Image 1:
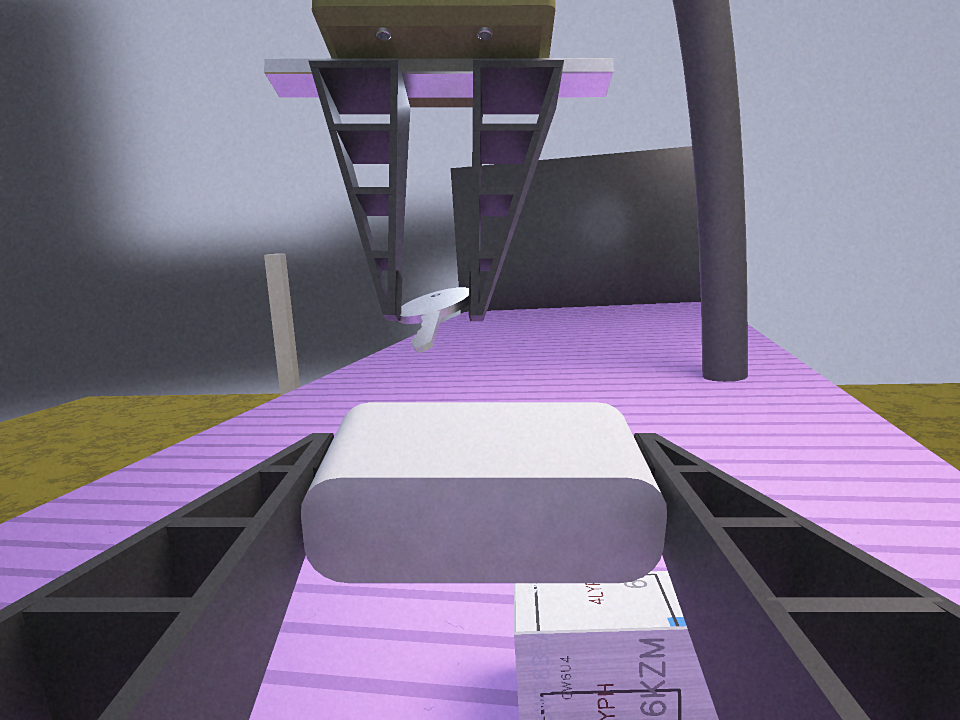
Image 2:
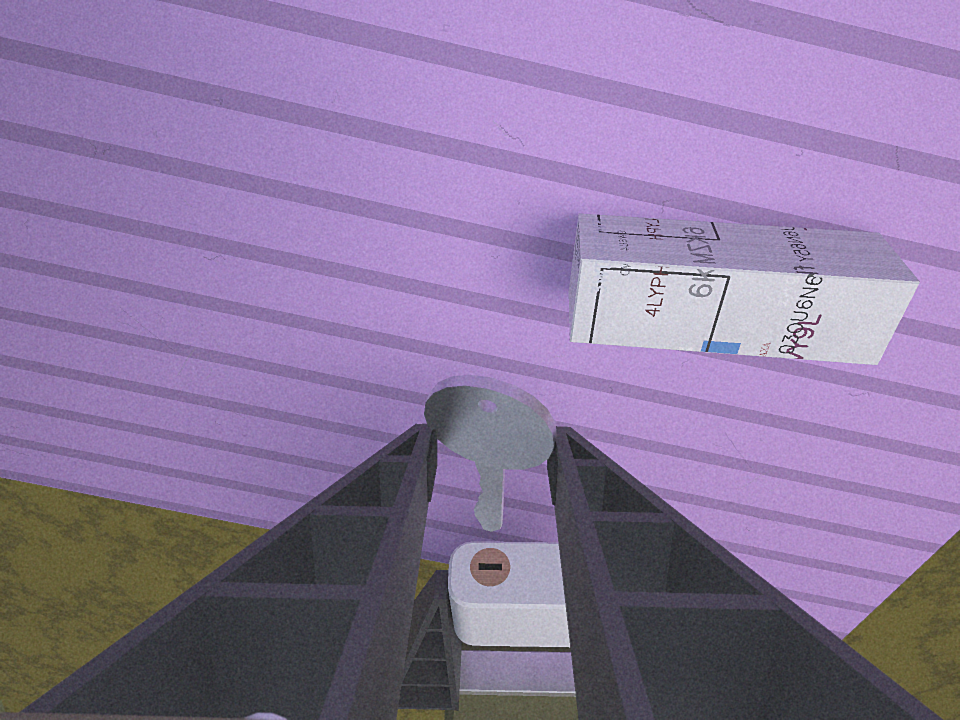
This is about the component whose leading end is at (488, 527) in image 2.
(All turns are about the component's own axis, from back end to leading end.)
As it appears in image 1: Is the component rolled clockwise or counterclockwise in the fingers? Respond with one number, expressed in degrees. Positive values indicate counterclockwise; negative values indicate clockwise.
15.4
